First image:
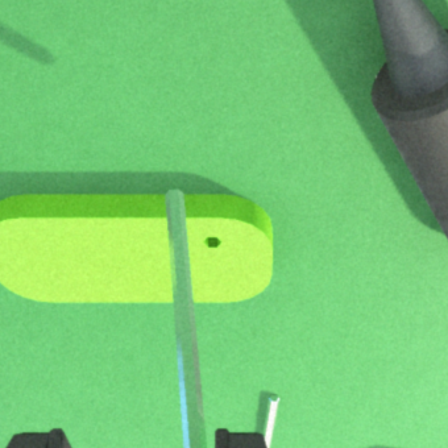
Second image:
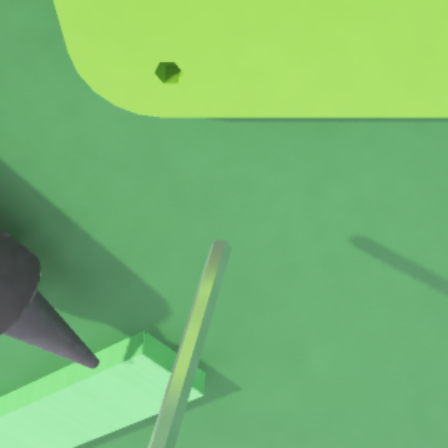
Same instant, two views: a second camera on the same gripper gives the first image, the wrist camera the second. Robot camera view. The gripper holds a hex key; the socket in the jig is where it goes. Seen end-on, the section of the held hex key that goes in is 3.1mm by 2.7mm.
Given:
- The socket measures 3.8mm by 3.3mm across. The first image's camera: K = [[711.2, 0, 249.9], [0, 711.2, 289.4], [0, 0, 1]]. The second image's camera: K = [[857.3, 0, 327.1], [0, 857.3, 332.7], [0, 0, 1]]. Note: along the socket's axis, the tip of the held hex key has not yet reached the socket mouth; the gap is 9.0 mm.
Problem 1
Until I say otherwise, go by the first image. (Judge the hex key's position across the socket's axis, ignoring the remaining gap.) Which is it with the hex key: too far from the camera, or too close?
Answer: Too close to the camera, 23 mm.
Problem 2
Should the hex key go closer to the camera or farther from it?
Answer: Farther
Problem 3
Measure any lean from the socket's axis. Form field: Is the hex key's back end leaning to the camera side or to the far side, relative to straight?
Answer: The back end leans 5° to the far side.
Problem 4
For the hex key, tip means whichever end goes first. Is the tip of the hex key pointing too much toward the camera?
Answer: Yes
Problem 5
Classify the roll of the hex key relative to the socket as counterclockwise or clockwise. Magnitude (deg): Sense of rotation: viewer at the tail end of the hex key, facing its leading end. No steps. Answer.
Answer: 0 deg
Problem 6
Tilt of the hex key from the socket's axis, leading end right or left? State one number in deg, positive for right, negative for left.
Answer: -7
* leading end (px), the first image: [174, 193]
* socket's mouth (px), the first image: [212, 242]
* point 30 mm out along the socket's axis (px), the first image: [207, 372]
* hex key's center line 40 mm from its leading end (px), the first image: [193, 418]
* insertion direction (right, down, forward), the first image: [0.00, -0.81, 0.59]
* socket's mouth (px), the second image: [168, 73]
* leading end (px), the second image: [221, 246]
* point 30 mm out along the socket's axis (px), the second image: [138, 246]
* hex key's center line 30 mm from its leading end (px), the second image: [171, 411]
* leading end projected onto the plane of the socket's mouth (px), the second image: [225, 201]
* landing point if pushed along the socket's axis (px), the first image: [177, 156]
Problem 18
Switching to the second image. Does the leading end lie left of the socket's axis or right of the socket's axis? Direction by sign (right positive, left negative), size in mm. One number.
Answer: +10
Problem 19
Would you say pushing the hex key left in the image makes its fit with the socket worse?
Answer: No
